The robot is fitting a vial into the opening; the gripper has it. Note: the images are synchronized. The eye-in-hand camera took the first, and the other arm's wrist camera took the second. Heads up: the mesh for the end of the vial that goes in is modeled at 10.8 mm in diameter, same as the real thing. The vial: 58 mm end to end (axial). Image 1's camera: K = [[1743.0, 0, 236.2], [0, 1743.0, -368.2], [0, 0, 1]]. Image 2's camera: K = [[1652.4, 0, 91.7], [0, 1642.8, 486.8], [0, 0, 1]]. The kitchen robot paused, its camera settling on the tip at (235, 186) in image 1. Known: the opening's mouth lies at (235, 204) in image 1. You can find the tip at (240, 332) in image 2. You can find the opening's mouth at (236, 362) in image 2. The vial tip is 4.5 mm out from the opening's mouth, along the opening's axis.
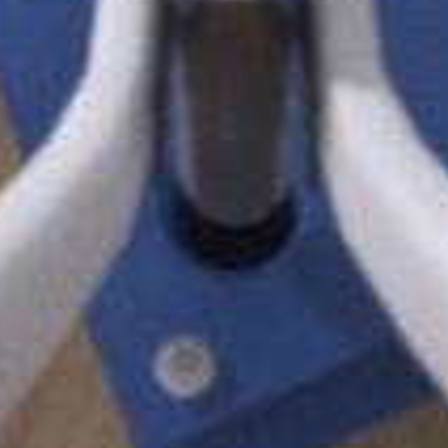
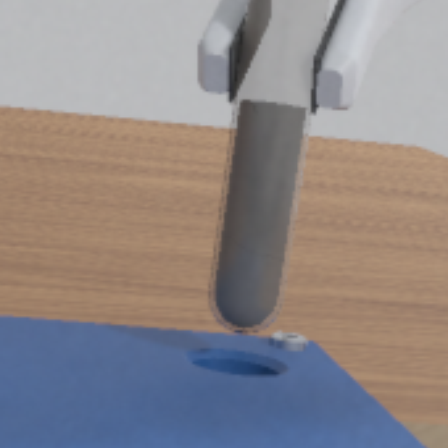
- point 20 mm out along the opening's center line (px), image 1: (235, 118)
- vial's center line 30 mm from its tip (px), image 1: (235, 44)
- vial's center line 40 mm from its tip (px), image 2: (281, 45)
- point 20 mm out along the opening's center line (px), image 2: (256, 224)
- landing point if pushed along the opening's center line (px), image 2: (236, 362)
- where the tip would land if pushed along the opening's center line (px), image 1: (235, 204)
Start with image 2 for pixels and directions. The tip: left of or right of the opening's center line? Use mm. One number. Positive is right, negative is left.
0.0
